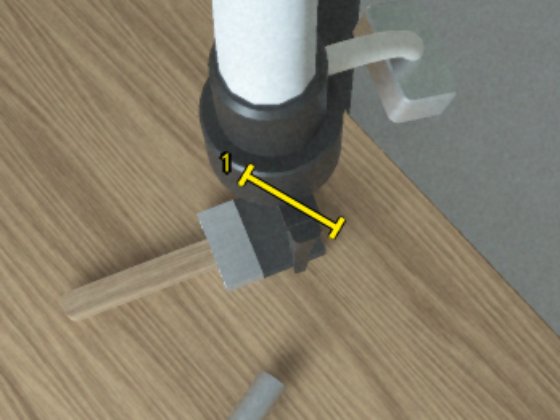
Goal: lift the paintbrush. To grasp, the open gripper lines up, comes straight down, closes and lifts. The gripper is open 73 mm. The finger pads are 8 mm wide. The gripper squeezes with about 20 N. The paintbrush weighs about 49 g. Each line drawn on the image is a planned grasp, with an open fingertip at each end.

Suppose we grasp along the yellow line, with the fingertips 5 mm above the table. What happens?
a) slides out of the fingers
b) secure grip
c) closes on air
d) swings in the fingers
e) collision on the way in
a
